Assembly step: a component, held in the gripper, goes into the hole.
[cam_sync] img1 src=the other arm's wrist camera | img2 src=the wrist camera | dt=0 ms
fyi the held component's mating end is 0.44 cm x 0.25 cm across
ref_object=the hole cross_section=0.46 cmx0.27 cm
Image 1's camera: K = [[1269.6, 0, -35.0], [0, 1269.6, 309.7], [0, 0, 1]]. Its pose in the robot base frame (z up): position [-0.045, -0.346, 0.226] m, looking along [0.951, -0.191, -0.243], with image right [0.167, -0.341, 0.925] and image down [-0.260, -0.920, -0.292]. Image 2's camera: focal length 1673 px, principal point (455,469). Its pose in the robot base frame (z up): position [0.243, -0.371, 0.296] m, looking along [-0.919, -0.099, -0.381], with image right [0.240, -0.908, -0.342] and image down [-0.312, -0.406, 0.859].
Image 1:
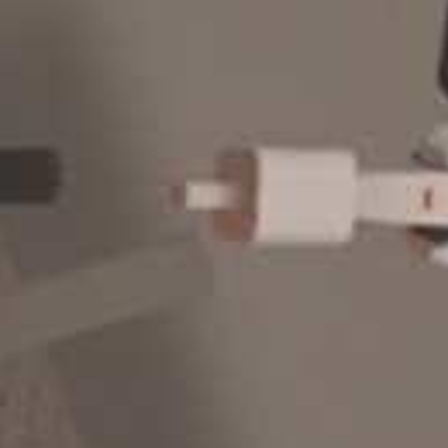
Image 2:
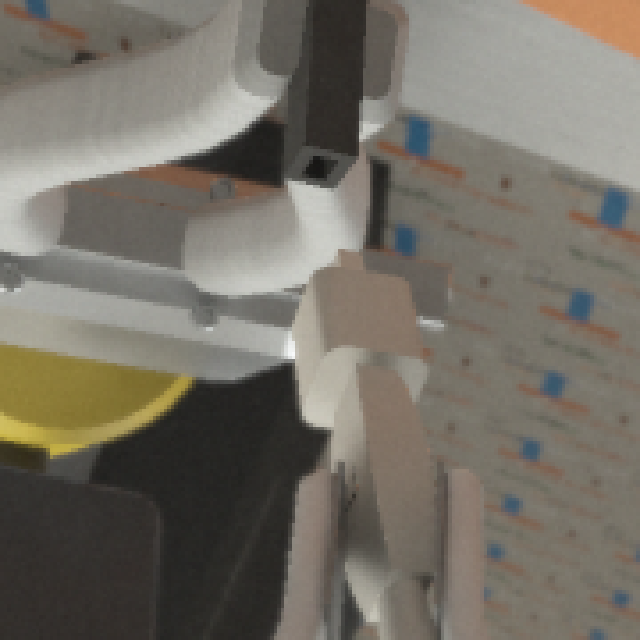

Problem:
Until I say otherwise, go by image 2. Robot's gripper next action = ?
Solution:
Swing the component's tail end 8° left and 25° to the far side, pivoting on its leading end. Move the component 3 mm left and 3 mm to the far side. Then slide it straight in.
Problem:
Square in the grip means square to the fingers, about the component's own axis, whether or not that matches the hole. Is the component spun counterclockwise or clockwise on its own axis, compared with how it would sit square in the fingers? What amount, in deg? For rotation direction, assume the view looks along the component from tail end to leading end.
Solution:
Hard to tell from this view: probably between 43° clockwise and 5° clockwise. I'd look again from closer, or from another side.
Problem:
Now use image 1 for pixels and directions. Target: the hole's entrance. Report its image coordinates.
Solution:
(57,176)
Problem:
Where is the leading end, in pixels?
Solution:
(178,194)
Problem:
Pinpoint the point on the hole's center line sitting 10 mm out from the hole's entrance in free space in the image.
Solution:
(152,177)
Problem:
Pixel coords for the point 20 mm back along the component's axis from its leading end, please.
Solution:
(340,196)
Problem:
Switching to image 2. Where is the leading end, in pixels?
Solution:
(342,266)
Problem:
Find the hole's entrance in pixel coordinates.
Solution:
(319,168)
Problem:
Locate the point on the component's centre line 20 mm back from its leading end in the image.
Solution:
(367,404)
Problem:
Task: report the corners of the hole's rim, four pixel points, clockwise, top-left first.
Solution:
(314,155), (339,161), (324,180), (300,175)
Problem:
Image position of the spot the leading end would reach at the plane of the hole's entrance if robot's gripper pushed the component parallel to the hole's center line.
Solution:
(349,154)
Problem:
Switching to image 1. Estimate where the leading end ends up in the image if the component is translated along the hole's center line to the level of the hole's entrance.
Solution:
(61,193)
